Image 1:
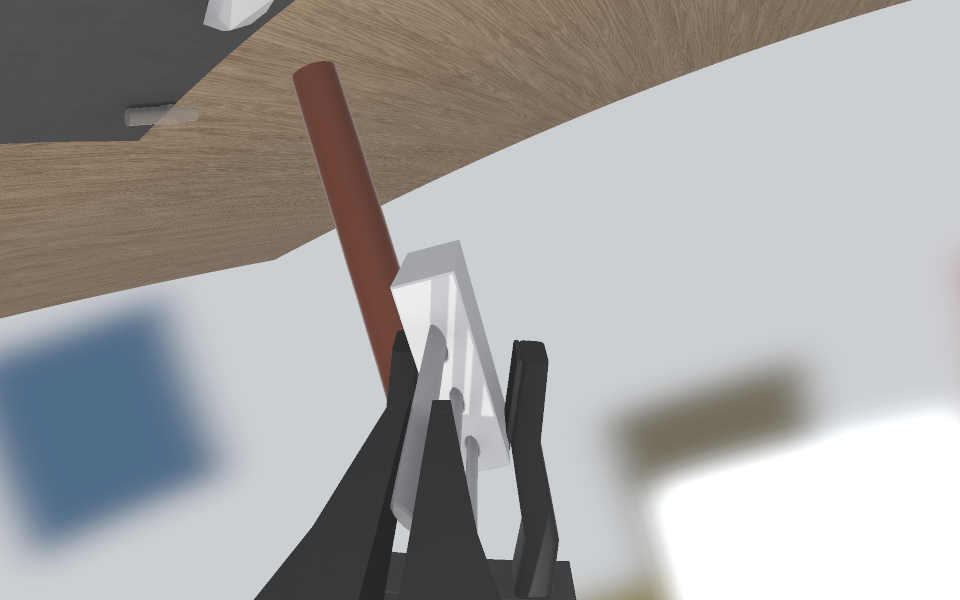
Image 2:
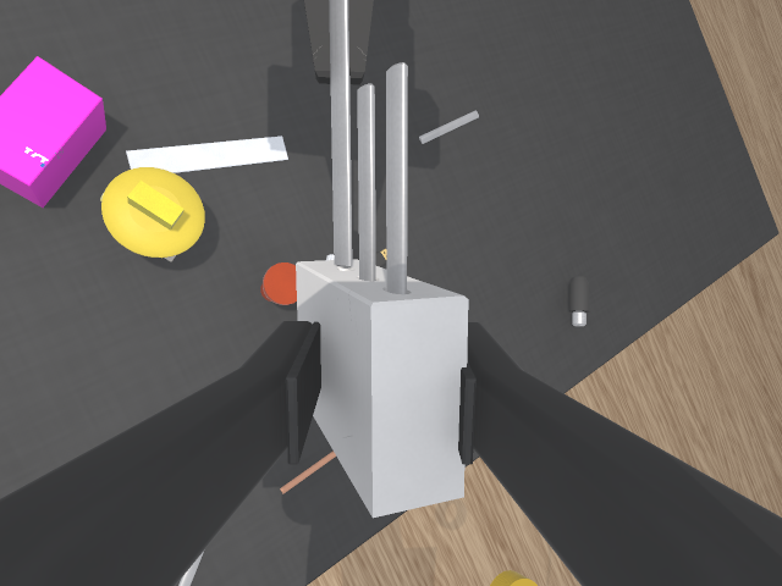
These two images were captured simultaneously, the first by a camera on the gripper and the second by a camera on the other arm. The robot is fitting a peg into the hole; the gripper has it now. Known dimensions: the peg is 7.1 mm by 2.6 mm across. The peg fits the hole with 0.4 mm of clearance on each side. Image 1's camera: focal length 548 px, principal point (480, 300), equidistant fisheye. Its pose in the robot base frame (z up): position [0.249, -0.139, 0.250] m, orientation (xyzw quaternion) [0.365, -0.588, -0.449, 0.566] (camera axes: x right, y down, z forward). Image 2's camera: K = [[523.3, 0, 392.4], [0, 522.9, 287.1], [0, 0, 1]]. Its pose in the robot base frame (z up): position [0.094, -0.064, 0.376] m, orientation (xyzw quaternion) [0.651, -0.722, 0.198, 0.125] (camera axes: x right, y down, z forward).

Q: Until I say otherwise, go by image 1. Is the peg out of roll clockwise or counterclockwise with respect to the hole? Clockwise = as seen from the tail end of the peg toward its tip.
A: Counterclockwise
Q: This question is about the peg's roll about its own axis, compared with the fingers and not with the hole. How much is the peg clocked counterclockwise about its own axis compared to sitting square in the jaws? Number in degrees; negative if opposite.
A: 31
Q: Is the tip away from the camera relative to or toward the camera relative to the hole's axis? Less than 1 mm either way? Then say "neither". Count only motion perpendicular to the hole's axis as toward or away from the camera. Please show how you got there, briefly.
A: Image 1: tip at (438, 335), hole at (440, 348)
Image 2: tip at (343, 266), hole at (345, 268)
Let g be the gap along the axis, d the offset away from image 1's camera, and s the offset to the right in image 1
s ≈ -1.2 mm
In image 1 it looks -3.4 mm out along the axis: 0.41 g + 0.91 d + 0.01 s = -3.4
In image 2 it looks 0.6 mm out along the axis: 0.99 g - 0.12 d - 0.02 s = 0.6
Solving: g = 0.1 mm, d = -3.8 mm
=> Toward
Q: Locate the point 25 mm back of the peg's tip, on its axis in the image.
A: (430, 379)
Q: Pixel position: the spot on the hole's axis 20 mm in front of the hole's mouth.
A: (434, 384)
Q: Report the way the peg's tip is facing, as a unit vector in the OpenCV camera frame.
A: [0.00, -0.33, 0.95]
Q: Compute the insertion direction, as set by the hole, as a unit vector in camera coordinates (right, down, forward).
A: [0.00, -0.33, 0.95]
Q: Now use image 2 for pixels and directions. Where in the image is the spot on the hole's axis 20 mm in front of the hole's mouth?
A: (344, 180)
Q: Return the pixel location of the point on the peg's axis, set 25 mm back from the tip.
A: (341, 158)
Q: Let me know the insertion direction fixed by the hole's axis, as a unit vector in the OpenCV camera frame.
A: [0.00, 0.99, 0.16]
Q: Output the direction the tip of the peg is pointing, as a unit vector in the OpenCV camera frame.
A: [0.00, 0.99, 0.16]
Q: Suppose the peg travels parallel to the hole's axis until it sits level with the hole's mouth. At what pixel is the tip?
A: (343, 266)
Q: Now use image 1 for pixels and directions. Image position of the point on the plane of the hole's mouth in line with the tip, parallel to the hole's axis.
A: (438, 334)
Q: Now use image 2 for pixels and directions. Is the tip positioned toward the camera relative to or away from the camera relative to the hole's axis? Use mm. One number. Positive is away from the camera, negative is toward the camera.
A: 4.0
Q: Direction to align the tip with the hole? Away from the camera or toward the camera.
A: Toward
